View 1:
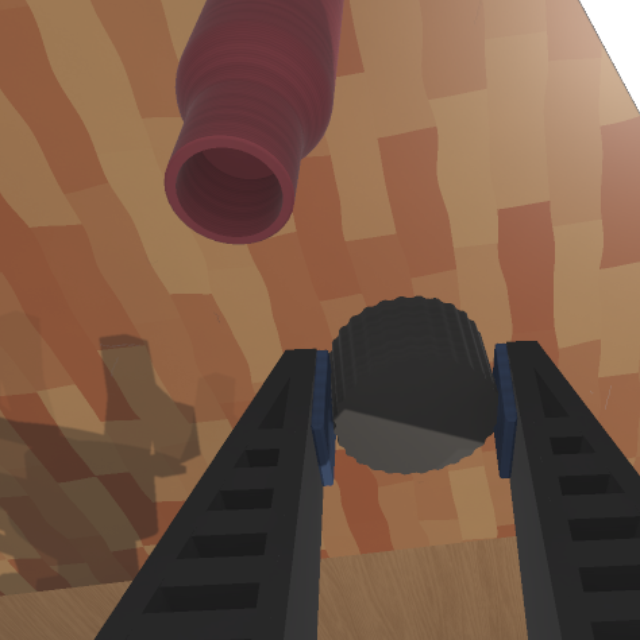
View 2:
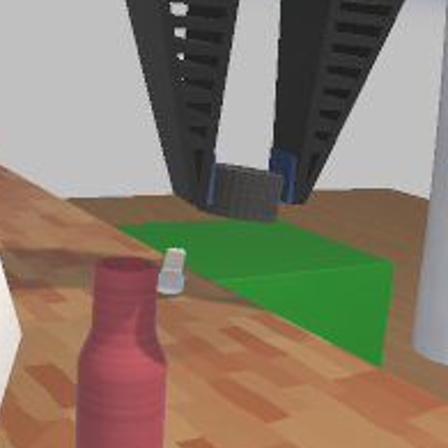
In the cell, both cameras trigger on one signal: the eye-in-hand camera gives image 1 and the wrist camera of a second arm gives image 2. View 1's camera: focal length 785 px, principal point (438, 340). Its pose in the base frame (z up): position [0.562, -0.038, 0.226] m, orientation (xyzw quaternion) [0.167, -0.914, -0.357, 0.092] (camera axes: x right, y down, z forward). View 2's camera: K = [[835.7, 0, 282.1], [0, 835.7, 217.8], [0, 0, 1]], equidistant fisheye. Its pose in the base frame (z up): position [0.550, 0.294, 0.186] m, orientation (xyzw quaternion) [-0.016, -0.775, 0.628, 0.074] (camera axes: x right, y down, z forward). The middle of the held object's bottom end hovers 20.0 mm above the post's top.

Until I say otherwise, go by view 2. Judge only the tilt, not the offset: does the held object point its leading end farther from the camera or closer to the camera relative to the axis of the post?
closer
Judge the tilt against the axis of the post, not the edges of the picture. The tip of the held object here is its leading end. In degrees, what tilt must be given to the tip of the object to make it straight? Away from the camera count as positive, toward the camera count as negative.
+4°
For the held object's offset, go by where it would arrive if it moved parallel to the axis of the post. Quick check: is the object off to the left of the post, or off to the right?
It's off to the right.
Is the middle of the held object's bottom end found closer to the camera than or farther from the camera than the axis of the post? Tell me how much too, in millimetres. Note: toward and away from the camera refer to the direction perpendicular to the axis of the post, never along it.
6.8 mm closer
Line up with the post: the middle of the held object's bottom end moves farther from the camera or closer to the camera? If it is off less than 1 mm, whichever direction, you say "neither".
farther
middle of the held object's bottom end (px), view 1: (406, 357)
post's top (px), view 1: (229, 194)
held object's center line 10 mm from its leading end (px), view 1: (414, 400)
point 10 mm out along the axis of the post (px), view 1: (220, 229)
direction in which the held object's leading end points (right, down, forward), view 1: [-0.15, -0.65, 0.74]
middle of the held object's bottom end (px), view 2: (236, 214)
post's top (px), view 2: (126, 264)
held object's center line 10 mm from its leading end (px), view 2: (241, 182)
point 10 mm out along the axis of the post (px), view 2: (128, 233)
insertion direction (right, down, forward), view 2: [-0.09, 0.98, 0.20]
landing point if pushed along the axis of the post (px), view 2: (230, 277)
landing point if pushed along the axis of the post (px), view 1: (404, 279)
